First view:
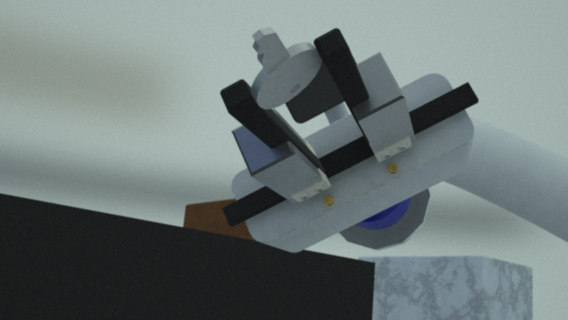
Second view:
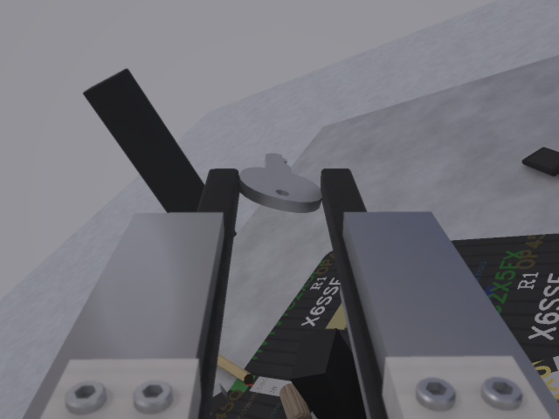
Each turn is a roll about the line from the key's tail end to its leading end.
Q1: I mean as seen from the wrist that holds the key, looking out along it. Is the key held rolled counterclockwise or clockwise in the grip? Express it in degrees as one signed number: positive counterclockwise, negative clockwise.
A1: -13
